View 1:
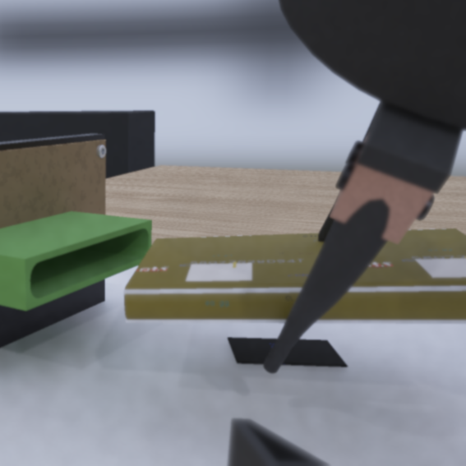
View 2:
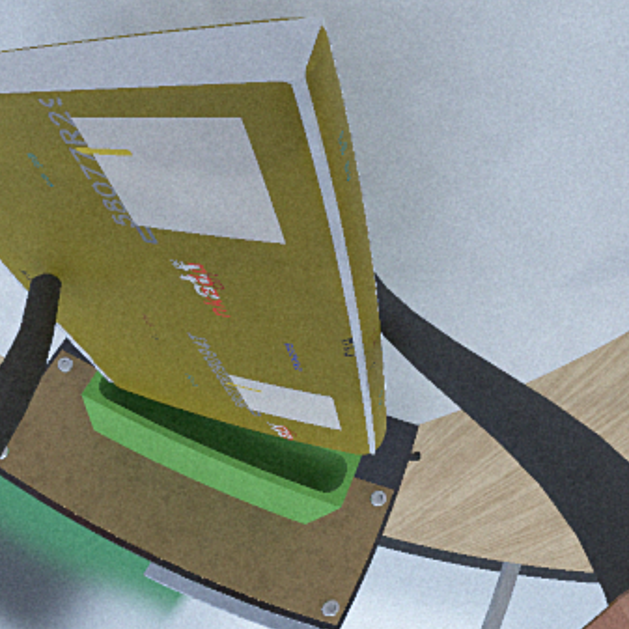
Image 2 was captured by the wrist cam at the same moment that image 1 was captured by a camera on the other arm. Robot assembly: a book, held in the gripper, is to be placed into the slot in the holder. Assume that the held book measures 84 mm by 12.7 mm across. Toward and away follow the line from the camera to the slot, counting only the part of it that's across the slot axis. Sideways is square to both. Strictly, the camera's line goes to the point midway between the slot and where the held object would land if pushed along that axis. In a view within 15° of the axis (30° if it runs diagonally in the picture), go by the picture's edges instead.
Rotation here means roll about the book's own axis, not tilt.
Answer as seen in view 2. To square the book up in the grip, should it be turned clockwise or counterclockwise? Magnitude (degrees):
Counterclockwise, 33.0°
